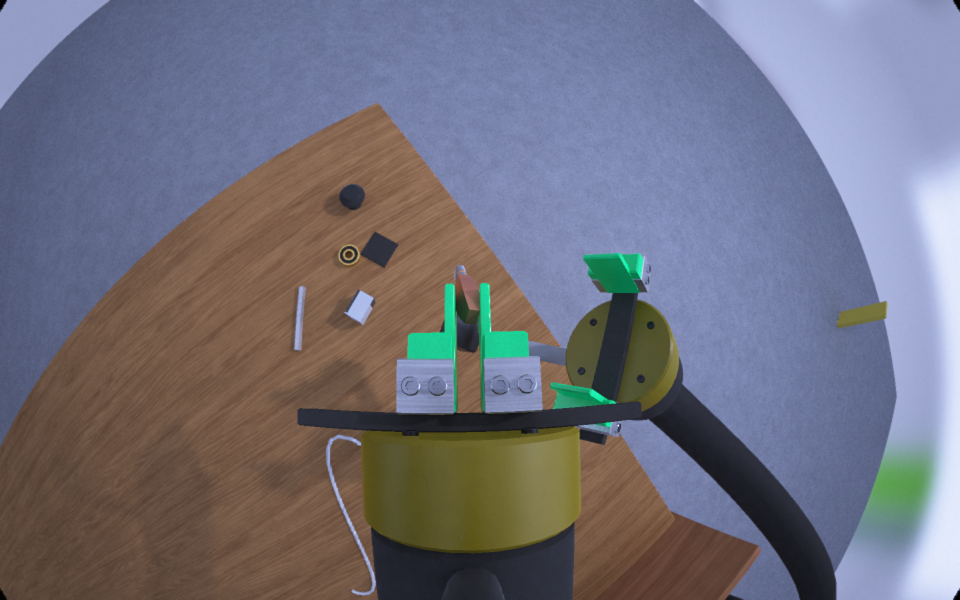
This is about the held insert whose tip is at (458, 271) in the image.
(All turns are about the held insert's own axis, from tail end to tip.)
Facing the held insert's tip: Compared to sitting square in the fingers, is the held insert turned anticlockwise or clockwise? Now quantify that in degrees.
anticlockwise, 16 degrees
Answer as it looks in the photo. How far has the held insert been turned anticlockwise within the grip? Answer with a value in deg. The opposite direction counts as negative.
-16
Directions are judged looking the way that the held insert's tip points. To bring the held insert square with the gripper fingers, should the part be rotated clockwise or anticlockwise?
anticlockwise
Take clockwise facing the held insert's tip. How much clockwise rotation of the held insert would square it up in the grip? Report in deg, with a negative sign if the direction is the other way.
+16
